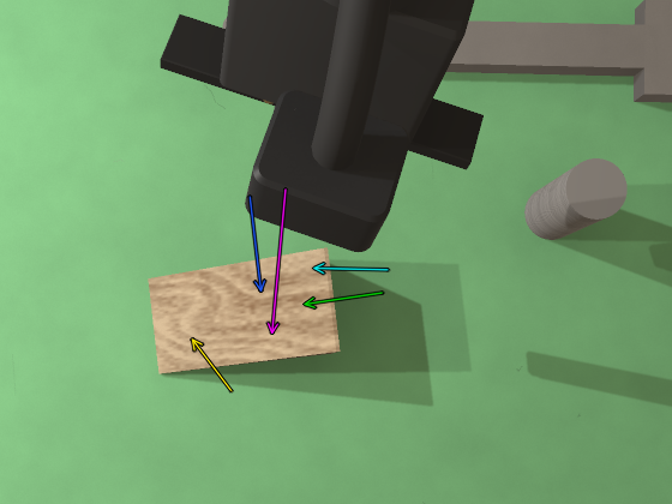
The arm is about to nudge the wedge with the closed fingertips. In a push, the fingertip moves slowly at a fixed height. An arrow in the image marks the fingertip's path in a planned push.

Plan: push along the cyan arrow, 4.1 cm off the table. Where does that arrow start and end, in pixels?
From (387, 269) to (314, 268)

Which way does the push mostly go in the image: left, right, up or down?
left

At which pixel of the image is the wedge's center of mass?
(266, 311)

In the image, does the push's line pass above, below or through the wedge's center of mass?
Above it

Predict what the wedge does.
It slides, and turns counterclockwise by about 10° (seen from above).
